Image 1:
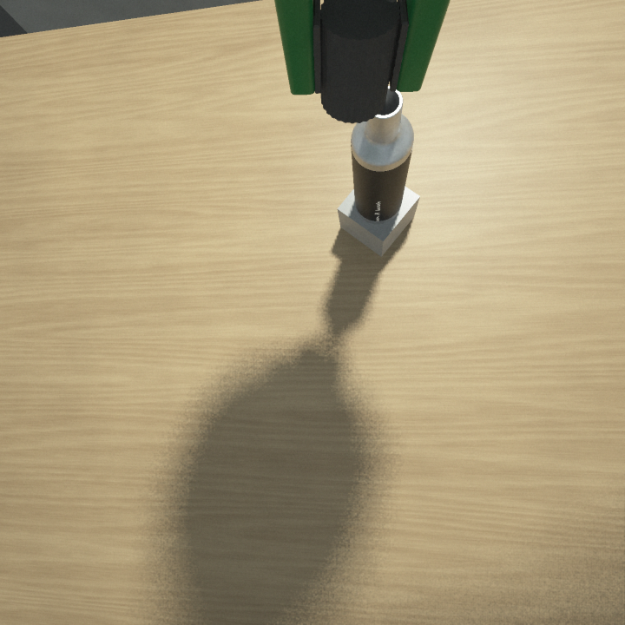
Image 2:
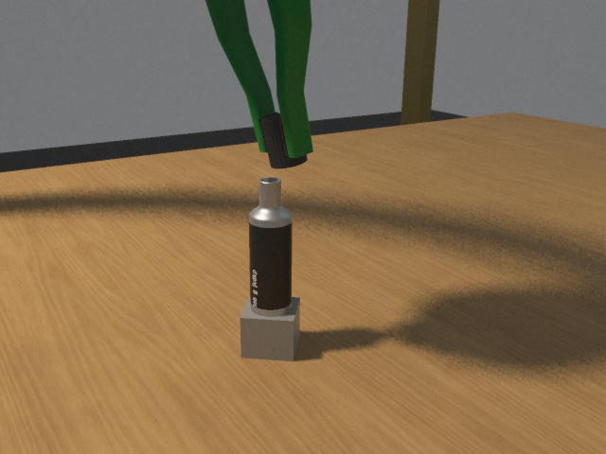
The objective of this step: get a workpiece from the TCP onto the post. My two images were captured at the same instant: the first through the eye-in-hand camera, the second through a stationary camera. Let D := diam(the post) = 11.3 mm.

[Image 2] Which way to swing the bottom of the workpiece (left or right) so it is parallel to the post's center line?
left
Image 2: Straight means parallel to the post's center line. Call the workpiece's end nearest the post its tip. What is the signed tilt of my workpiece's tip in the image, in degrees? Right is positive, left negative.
11°
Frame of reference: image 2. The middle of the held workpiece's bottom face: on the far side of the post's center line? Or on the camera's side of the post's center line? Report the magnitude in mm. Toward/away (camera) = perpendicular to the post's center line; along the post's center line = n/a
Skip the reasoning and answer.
camera's side, 5.2 mm
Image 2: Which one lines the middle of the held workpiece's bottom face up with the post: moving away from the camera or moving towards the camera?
away
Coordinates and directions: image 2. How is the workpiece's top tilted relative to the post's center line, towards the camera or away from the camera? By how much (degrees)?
0°
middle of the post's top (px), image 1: (384, 101)
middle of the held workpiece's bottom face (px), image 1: (353, 98)
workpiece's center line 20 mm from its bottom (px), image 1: (358, 26)
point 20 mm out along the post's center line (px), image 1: (387, 48)
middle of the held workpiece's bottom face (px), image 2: (289, 163)
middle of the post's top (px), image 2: (270, 179)
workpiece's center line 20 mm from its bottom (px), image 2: (280, 123)
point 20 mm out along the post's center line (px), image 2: (269, 140)
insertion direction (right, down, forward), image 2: [-0.01, 0.94, 0.33]
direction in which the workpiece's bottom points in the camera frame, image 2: [0.19, 0.92, 0.34]
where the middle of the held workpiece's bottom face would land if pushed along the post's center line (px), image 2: (289, 182)
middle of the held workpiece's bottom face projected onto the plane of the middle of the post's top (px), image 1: (354, 120)
